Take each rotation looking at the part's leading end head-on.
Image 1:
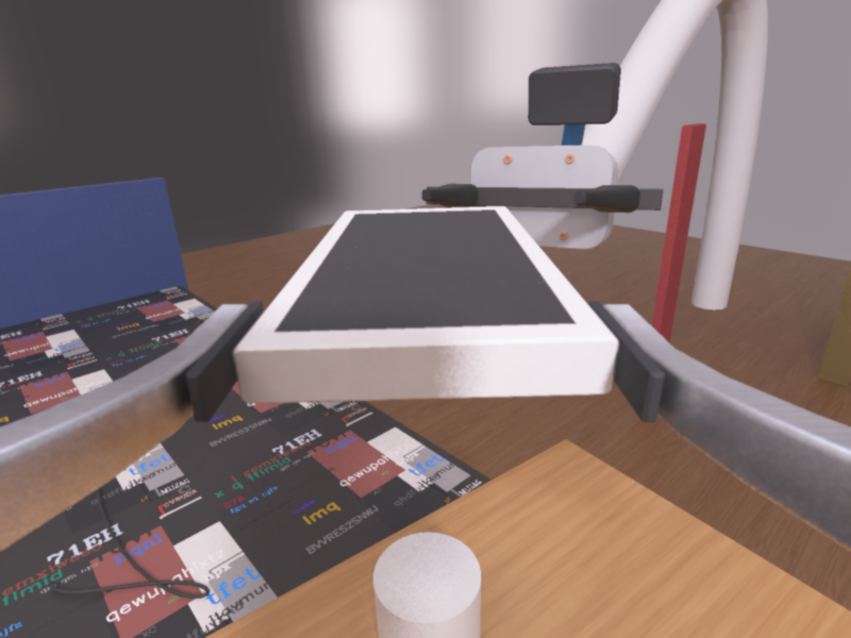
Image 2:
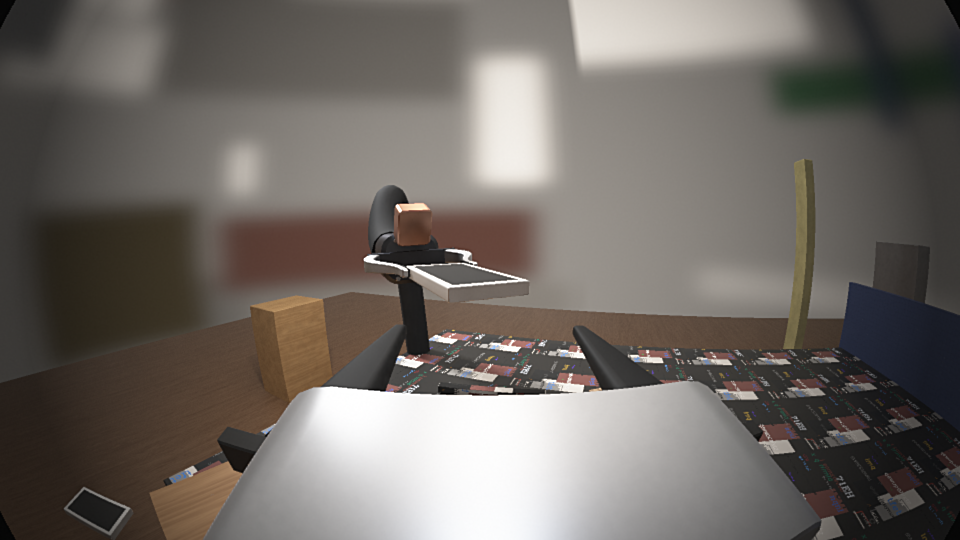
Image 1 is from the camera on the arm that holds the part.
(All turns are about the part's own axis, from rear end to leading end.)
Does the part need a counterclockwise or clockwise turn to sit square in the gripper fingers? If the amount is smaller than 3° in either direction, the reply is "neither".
neither

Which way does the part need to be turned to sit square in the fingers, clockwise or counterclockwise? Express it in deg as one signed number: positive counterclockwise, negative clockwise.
+1.7
